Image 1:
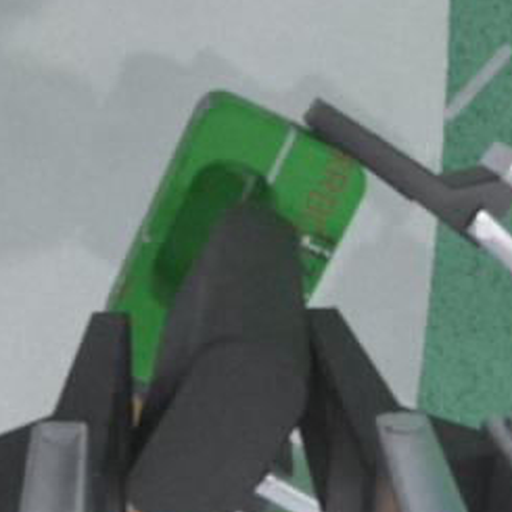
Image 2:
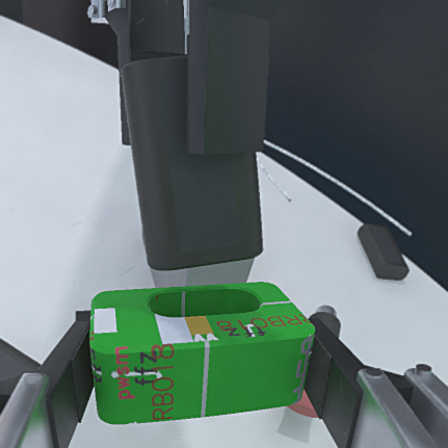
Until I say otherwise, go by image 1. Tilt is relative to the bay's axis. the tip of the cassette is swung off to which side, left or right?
right
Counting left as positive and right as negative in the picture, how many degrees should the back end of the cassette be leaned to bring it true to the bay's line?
-7°
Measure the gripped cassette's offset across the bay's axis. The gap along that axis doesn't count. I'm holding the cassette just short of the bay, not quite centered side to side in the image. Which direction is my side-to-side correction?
Leftward.
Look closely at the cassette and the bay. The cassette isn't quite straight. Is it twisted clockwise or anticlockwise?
clockwise
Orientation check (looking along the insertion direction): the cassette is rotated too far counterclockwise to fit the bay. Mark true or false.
False
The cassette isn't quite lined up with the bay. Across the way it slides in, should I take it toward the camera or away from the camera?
toward
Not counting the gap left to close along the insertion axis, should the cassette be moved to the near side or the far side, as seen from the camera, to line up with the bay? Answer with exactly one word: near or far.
near
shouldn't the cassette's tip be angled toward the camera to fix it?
no
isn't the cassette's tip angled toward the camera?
yes
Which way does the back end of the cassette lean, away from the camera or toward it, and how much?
Away from the camera, 3 degrees.
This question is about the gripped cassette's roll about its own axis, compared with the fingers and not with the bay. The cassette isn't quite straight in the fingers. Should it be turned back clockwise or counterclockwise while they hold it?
It should be turned back counterclockwise, 27 degrees.
